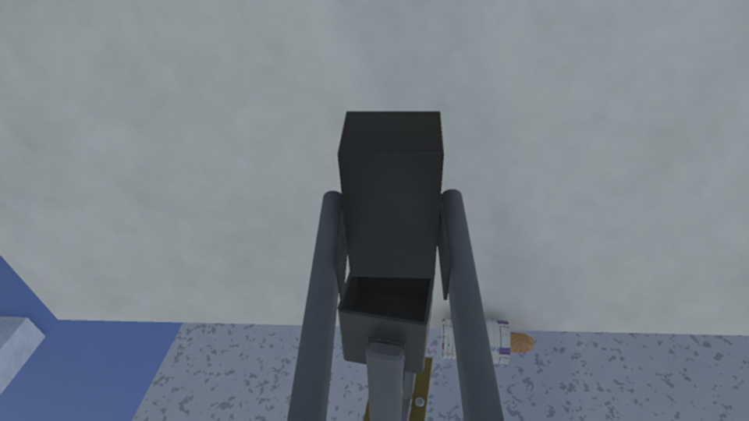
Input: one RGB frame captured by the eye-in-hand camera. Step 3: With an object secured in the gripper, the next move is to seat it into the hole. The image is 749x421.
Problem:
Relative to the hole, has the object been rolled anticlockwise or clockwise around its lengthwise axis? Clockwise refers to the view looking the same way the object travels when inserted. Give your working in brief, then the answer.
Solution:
Across its tip, its midline runs from (353,252) to (433,254)
Matched to the hole, that would run from (354,248) to (433,258)
So it's rolled about 8° anticlockwise
Answer: Anticlockwise

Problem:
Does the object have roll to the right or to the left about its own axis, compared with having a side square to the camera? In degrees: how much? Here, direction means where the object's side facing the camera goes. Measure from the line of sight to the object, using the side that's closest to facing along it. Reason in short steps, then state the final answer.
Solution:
Across its tip, its midline runs from (353,252) to (433,254)
Square to the camera, that would run from (353,254) to (433,253)
So it's rolled about 2° to the left
Answer: 2° left

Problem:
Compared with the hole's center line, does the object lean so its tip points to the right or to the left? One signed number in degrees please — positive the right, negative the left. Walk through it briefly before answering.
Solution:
Tip at (393,253)
30 mm back along its center line: (392,175)
If it were straight, that would be at (394,175)
The difference has a component of 1.8 px to the left
At about 3.8 px/mm, that's 1.8 / 3.8 = 0.5 mm
Its rear end leans asin(0.5 / 30) = 1° that way, so its tip points to the right
Answer: 1

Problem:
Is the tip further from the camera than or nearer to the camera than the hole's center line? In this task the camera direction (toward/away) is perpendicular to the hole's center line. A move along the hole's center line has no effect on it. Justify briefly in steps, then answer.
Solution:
Tip at (393,253), hole at (388,288)
Gap along the axis ≈ 23.4 mm
Pushed straight in, it lands at (392,301)
Its miss has a component of 12.5 px nearer to the camera
Scale that way ≈ 2.32 px/mm
Offset = 12.5 / 2.32 = 5.4 mm
Answer: Nearer

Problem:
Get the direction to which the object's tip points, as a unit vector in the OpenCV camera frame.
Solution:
[0.03, 0.75, 0.66]

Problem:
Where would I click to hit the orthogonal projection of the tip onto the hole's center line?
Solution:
(388,241)
